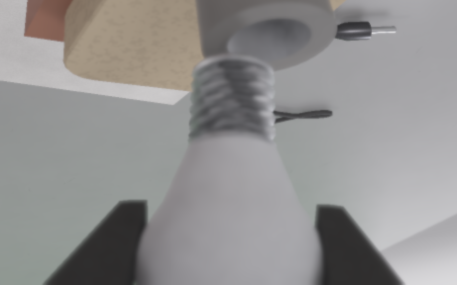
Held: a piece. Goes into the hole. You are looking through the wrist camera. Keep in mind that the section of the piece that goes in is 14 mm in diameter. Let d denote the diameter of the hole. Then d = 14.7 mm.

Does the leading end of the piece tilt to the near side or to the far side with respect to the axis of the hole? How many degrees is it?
Far side, 1 degree
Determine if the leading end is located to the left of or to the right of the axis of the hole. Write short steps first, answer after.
Leading end at x=233, y=71, hole at x=269, y=41
Gap along the axis ≈ 4.0 mm
Pushed straight in, it lands at x=230, y=50
Its miss has a component of 40.7 px left
Scale that way ≈ 5.8 px/mm
Offset = 40.7 / 5.8 = 7.0 mm
=> Left
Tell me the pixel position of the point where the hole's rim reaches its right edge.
x=311, y=33
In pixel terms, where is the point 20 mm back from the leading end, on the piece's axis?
x=231, y=193
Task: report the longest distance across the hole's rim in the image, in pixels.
85 px
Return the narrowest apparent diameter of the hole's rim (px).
41 px
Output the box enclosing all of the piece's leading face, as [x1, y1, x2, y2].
[193, 51, 272, 88]
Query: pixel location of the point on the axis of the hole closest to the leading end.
x=274, y=61
